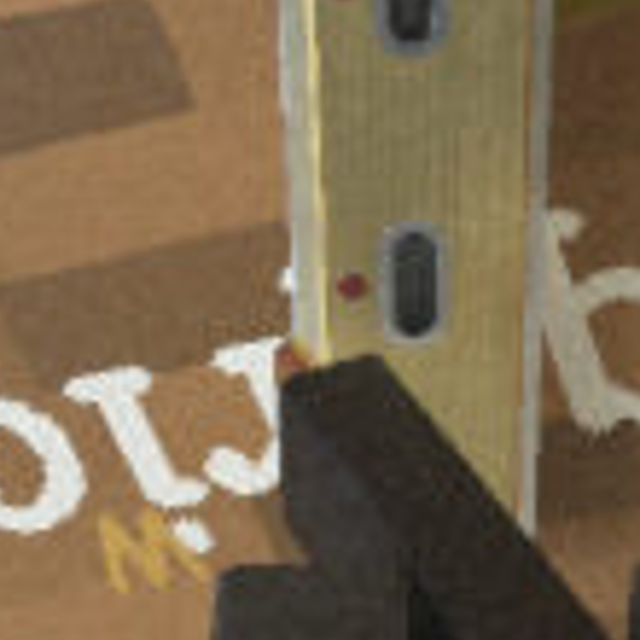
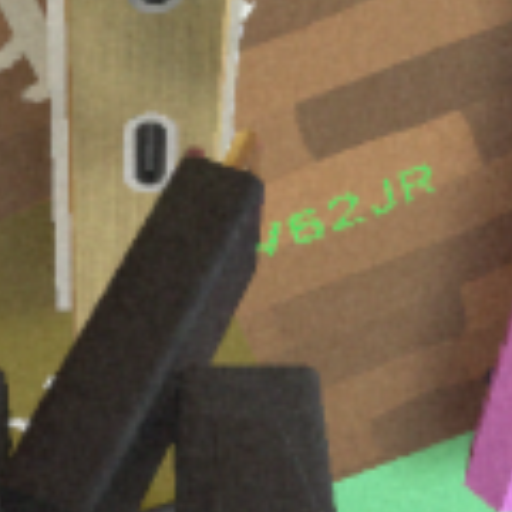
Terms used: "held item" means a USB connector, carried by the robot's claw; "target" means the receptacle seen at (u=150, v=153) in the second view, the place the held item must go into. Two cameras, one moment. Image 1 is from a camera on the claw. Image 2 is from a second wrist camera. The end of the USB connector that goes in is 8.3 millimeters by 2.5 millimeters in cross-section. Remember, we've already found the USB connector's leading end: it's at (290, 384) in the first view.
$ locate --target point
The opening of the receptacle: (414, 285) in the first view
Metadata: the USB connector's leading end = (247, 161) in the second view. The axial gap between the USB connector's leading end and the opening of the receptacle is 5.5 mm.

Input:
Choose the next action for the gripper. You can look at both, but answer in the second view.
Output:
Tilt the USB connector's tail end 24.2 degrees to the right and 2.5 degrees further from the camera, pivoting on its tip. Move the USB connector 0.0092 m to the left and 0.0038 m further from the camera. Then guide it straight in.
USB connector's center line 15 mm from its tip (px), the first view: (379, 506)
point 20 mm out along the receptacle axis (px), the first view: (419, 456)
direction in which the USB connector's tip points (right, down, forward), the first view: [-0.44, -0.53, 0.73]
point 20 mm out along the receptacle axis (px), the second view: (155, 316)
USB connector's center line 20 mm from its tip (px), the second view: (164, 317)
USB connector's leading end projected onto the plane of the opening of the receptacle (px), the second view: (243, 119)
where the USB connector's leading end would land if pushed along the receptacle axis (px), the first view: (292, 340)
